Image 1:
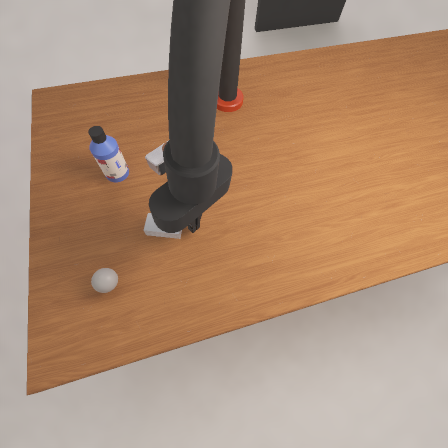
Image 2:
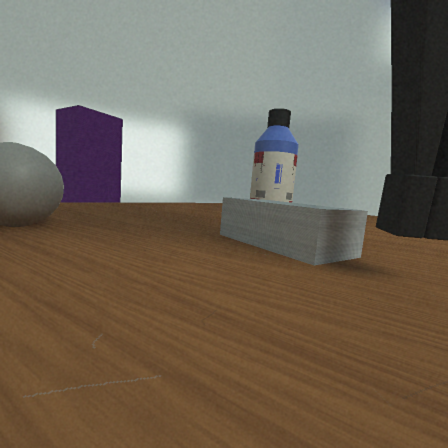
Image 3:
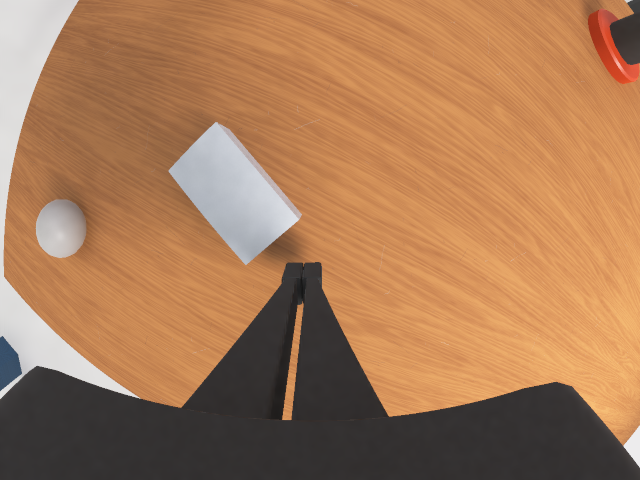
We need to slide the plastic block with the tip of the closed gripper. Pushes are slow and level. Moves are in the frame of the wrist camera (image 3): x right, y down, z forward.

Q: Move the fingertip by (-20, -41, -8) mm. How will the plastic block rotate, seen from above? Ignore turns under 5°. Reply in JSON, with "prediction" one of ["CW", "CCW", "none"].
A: {"prediction": "CCW"}

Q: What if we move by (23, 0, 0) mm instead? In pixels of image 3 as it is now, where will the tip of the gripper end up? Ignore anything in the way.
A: (342, 275)

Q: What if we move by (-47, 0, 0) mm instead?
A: (228, 273)
